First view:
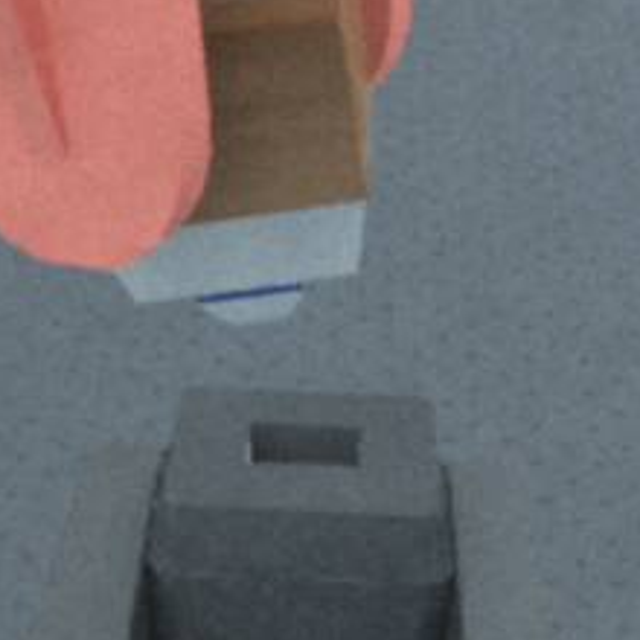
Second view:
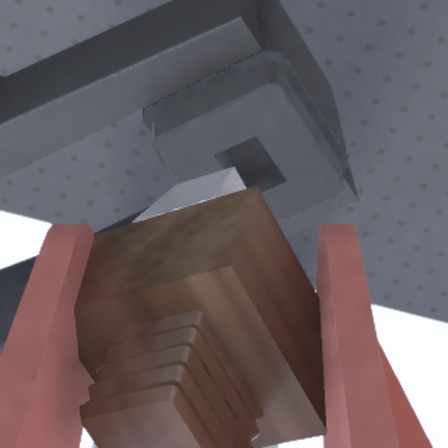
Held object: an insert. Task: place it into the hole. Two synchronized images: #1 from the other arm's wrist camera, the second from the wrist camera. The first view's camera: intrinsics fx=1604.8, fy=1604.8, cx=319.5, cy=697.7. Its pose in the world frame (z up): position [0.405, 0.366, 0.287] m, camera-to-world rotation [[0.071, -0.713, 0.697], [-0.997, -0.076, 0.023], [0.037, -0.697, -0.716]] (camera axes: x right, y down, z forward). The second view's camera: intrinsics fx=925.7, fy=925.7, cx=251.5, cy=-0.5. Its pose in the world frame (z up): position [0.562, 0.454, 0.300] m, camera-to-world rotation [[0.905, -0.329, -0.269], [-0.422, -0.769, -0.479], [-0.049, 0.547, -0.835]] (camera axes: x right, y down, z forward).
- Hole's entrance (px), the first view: (305, 444)
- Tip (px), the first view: (261, 310)
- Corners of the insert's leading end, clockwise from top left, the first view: (235, 303), (288, 296), (286, 317), (233, 324)
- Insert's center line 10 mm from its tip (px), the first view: (235, 204)
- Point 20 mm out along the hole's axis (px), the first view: (314, 222)
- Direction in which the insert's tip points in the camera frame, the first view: [0.17, 0.65, 0.74]
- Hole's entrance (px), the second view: (250, 168)
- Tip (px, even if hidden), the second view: (245, 207)
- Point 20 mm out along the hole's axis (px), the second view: (261, 273)
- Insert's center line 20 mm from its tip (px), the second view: (208, 316)
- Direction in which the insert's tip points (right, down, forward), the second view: [0.20, -0.40, 0.89]
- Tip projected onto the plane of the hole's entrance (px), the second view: (240, 147)
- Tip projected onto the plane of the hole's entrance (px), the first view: (258, 439)

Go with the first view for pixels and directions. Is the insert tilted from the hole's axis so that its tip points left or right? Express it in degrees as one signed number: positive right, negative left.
12

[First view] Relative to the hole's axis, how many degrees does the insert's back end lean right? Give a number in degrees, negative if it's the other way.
-12

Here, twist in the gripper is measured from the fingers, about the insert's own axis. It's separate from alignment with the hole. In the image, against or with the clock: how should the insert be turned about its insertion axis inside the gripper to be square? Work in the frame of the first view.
with the clock

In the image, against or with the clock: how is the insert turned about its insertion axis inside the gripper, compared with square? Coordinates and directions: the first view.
against the clock

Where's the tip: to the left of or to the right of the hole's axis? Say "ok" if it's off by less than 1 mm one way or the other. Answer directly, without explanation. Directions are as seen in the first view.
Left

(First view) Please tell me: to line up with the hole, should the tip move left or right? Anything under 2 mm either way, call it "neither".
Right

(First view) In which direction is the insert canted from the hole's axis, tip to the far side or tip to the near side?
Far side

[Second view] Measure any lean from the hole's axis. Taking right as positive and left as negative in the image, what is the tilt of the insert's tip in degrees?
15°

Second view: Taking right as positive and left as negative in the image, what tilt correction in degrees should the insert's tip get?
-15°
